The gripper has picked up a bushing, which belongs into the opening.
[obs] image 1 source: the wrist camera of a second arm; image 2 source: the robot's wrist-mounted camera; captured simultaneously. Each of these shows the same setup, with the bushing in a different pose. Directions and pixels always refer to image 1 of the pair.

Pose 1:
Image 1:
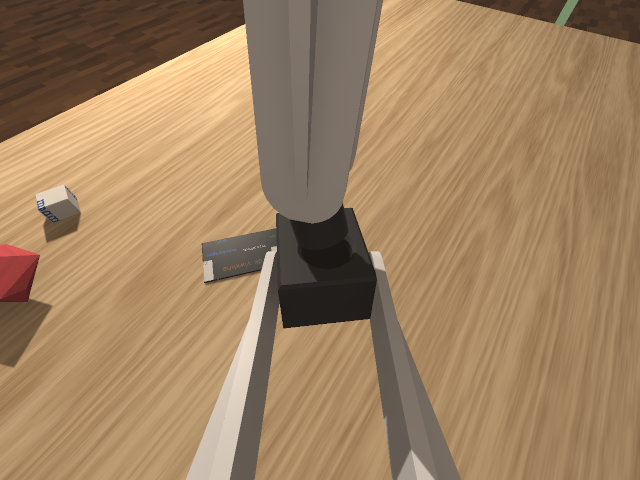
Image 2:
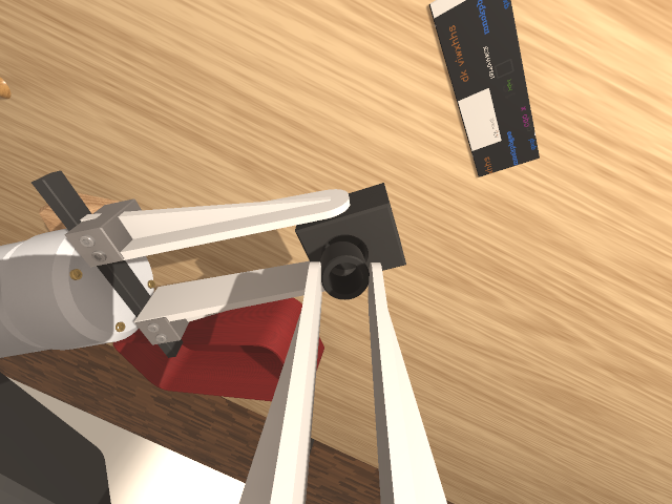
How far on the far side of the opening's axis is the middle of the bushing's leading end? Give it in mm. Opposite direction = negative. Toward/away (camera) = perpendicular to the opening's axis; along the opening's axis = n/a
-0.8
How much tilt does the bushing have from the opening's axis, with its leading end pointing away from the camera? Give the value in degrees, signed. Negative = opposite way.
-8
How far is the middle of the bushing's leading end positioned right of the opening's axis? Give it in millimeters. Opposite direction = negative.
-1.6
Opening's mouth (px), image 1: (326, 247)
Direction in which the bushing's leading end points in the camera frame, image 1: [0.23, 0.81, 0.53]

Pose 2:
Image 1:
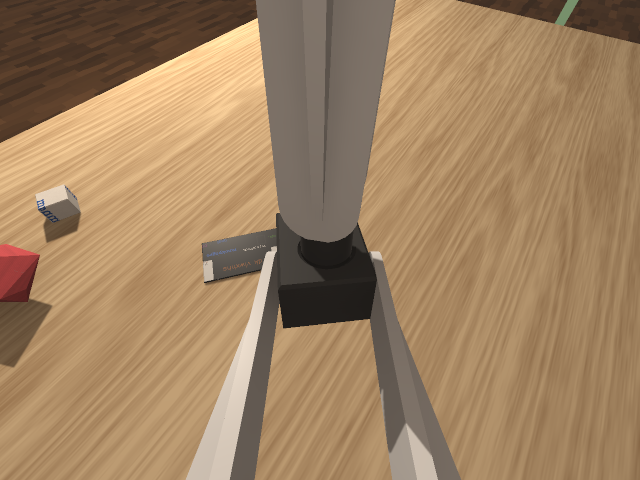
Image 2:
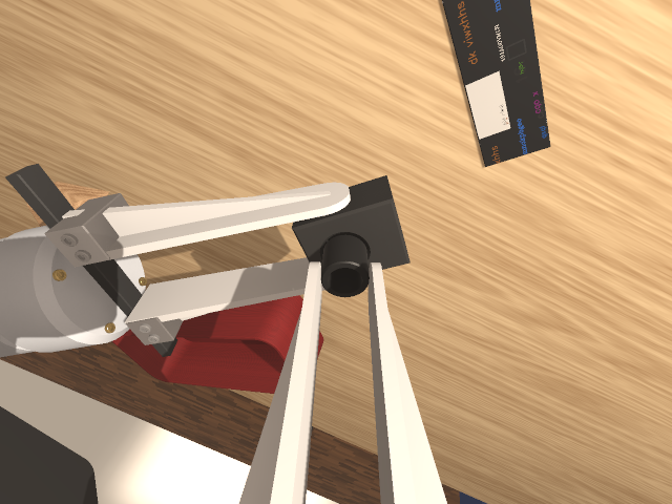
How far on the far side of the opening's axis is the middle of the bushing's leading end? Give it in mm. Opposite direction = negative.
0.0
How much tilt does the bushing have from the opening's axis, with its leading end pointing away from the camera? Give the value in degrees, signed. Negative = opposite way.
0
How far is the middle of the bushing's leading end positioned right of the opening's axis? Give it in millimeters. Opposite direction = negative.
-0.1
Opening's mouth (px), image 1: (326, 247)
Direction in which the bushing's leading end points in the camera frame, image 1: [-0.01, 0.75, 0.66]

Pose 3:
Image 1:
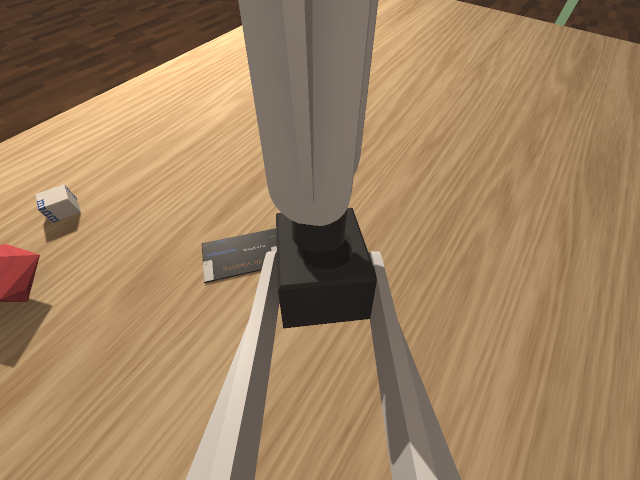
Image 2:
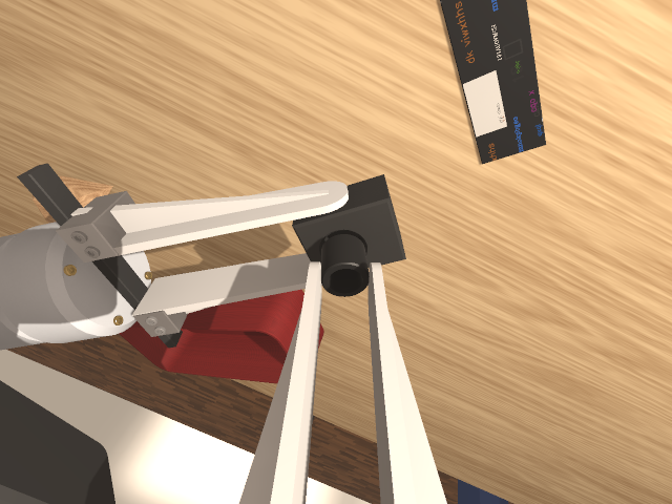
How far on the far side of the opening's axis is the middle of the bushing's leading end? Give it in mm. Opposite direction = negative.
0.6
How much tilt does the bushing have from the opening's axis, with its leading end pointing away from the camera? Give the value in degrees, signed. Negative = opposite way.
-3
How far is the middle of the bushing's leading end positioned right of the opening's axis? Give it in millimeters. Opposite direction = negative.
-3.0
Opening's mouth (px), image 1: (326, 247)
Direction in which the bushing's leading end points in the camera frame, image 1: [-0.04, 0.79, 0.61]

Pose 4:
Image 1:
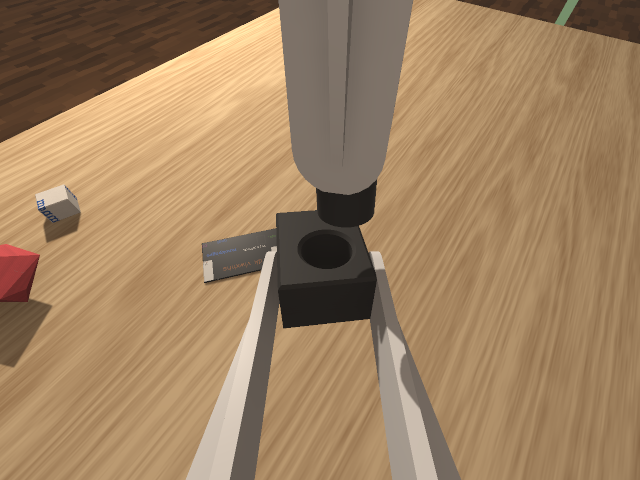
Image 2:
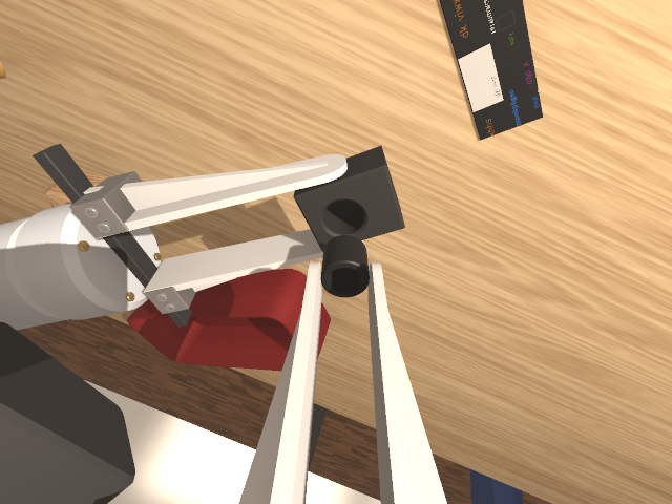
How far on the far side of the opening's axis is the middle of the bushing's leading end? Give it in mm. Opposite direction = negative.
-0.3
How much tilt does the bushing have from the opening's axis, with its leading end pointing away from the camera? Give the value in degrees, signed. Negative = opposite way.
-1
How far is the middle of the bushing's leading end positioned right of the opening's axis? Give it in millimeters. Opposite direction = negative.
6.0
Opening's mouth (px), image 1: (326, 247)
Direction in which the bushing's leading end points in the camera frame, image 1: [0.04, 0.76, 0.65]

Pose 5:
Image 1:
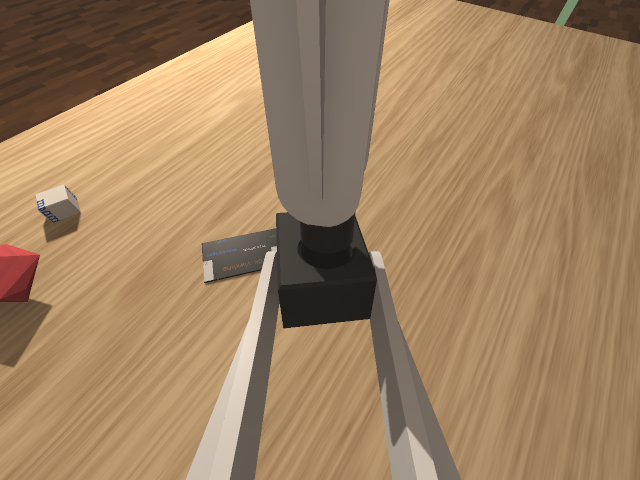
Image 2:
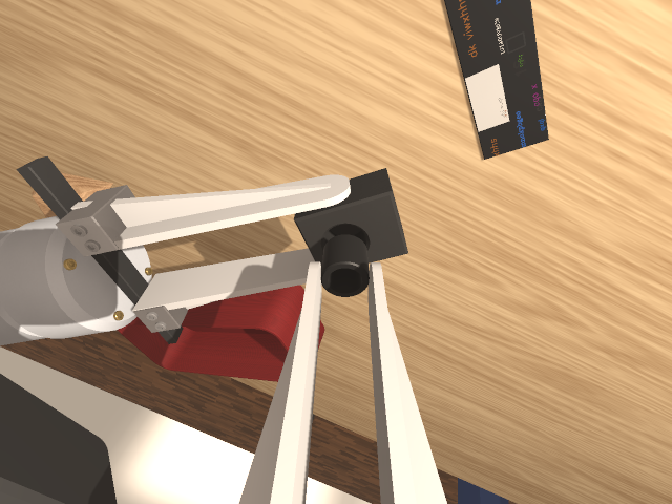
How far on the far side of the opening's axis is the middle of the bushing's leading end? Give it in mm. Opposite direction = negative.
0.0
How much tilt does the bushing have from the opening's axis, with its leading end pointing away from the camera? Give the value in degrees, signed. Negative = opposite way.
0
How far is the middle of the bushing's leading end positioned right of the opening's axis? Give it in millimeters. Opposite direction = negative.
0.0
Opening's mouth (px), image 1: (326, 247)
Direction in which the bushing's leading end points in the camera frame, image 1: [-0.01, 0.75, 0.66]
